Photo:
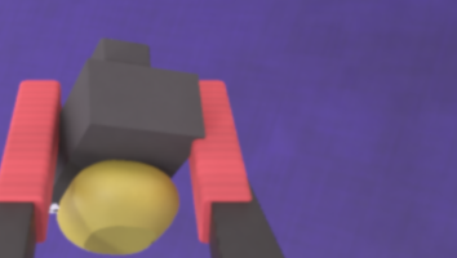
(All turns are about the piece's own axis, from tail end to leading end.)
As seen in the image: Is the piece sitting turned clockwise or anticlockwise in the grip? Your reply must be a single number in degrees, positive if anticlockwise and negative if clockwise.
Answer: -18
